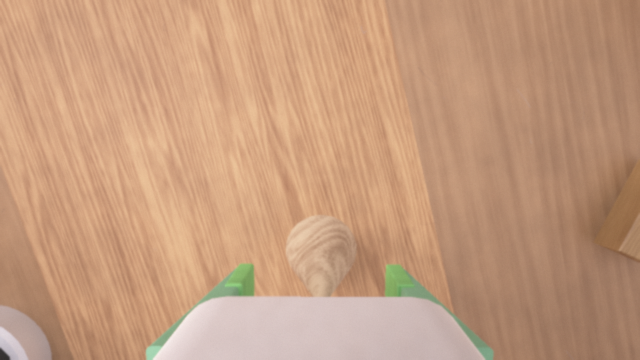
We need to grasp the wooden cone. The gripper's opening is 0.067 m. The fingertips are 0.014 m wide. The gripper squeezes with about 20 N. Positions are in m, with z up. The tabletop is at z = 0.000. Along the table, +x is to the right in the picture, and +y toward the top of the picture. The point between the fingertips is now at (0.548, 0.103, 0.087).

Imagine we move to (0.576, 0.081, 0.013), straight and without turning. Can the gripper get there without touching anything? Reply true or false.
false

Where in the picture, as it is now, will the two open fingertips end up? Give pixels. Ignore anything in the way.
(312, 263) and (400, 264)

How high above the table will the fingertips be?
0.013 m

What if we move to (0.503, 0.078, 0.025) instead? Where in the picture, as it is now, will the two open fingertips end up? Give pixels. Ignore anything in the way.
(212, 274) and (304, 275)

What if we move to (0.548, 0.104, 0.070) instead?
(260, 264) and (379, 265)
